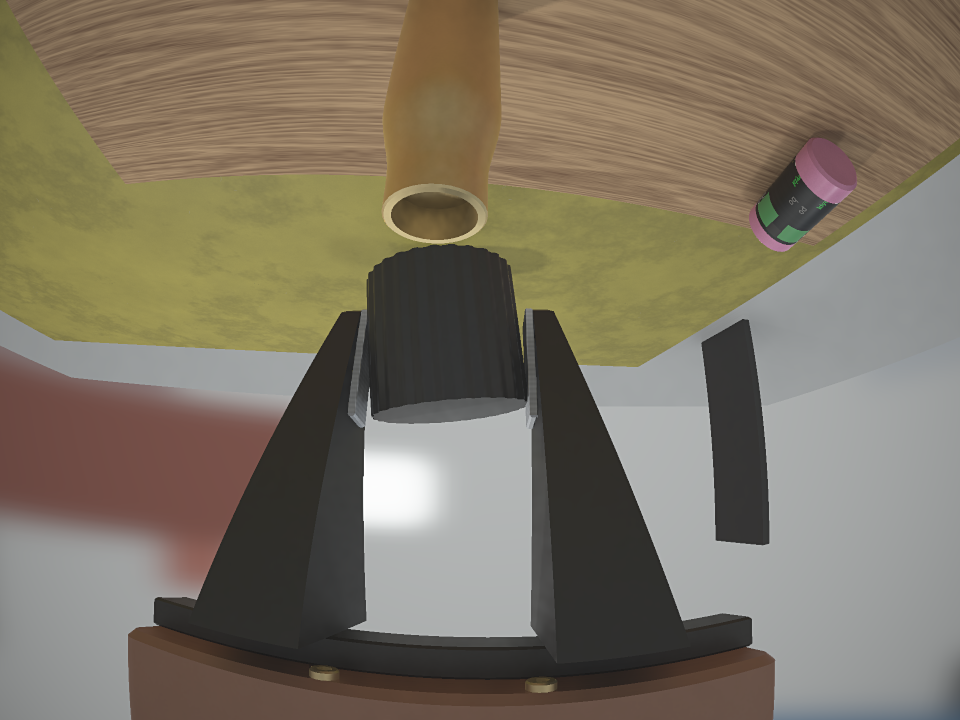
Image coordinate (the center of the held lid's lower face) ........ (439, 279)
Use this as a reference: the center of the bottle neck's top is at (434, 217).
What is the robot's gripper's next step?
Swing the held lid's rear end 6.3° left, pivoting on its leading end. Move the held lid 0.0019 m left and 0.0025 m to the far side. Then slide it straight on.
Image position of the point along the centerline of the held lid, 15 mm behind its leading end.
(444, 344)
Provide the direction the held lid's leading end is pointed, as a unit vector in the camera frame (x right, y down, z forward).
[-0.11, -0.96, 0.26]
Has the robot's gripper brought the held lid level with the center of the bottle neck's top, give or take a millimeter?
No
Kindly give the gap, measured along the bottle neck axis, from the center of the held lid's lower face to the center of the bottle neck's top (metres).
0.0181 m
